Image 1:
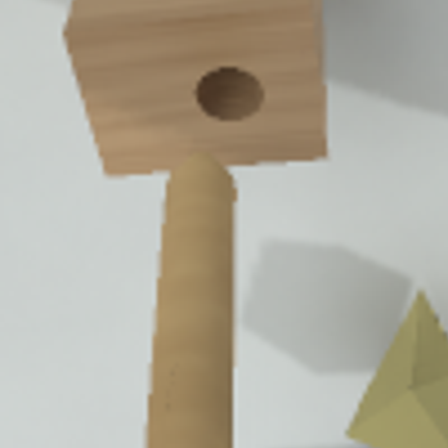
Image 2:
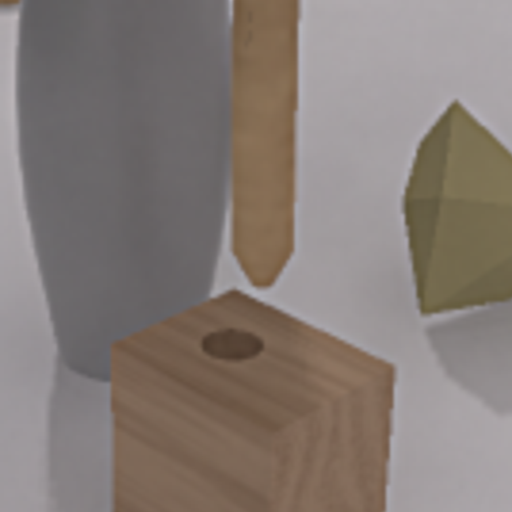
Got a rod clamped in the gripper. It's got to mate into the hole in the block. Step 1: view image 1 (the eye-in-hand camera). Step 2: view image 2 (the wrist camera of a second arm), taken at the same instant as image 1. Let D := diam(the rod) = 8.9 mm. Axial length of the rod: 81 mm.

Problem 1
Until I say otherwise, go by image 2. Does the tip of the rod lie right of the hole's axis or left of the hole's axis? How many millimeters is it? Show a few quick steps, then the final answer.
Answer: Leading end at (262, 283), hole at (232, 344)
Gap along the axis ≈ 10.6 mm
Pushed straight in, it lands at (260, 347)
Its miss has a component of 28.0 px right
Scale that way ≈ 6.85 px/mm
Offset = 28.0 / 6.85 = 4.1 mm
Final answer: right, 4.1 mm

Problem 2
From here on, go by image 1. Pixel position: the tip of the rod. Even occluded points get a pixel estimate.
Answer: (202, 160)

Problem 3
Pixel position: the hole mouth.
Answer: (229, 94)

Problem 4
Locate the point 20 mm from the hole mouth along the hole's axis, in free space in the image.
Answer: (221, 194)

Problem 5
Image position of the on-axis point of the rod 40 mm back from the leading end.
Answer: (190, 416)

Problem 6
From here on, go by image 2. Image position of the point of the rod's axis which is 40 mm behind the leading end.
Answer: (265, 12)

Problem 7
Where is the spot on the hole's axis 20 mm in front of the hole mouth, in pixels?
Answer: (235, 221)

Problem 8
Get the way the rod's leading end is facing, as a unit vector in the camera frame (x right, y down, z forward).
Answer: [0.00, 0.92, 0.39]

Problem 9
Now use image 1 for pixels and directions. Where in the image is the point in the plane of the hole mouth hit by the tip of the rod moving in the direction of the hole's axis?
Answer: (207, 110)
